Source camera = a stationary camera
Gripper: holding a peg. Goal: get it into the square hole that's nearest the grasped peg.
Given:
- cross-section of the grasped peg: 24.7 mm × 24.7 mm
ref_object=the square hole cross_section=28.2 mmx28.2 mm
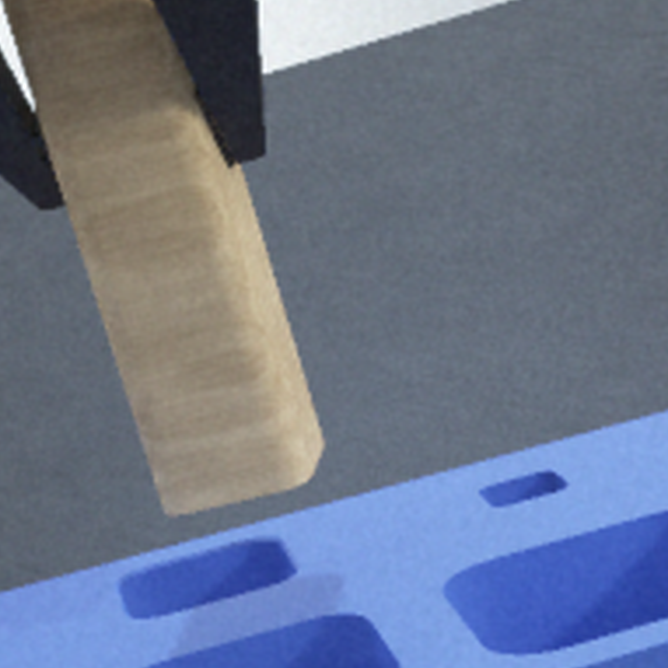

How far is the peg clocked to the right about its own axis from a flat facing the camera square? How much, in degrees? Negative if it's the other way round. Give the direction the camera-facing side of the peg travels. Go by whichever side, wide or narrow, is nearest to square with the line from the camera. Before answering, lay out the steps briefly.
Across its tip, its midline runs from (173, 494) to (318, 460)
Square to the camera, that would run from (172, 500) to (318, 455)
So it's rolled about 14° to the left
=> -14
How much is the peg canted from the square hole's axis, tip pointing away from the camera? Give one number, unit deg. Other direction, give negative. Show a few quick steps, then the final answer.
If it were straight, the peg would be seen about 74° from end-on
It's seen about 74° from end-on
Its upper end leans 74 - 74 = 0°
=> 0
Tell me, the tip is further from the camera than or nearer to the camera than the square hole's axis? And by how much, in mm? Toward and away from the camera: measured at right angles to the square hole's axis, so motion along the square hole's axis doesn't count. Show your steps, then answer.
Tip at (245, 477), square hole at (205, 576)
Gap along the axis ≈ 16.6 mm
Pushed straight in, it lands at (268, 571)
Its miss has a component of 10.6 px nearer to the camera
Scale that way ≈ 1.8 px/mm
Offset = 10.6 / 1.8 = 5.9 mm
=> Nearer, 5.9 mm
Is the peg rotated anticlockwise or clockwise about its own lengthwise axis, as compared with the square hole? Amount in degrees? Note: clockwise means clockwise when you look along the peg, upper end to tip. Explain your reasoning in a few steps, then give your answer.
Across its tip, its midline runs from (173, 494) to (318, 460)
Matched to the square hole, that would run from (173, 501) to (317, 453)
So it's rolled about 18° clockwise
=> Clockwise, 18°
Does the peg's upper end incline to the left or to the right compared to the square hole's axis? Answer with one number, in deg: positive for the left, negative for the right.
3
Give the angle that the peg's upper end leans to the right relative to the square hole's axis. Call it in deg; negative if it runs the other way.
-3
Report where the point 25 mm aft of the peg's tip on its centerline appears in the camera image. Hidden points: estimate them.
(201, 335)
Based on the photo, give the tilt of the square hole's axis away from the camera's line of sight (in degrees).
73°
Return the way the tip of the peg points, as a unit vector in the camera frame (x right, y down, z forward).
[0.24, 0.93, 0.29]
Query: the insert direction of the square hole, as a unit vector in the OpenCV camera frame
[0.19, 0.94, 0.27]
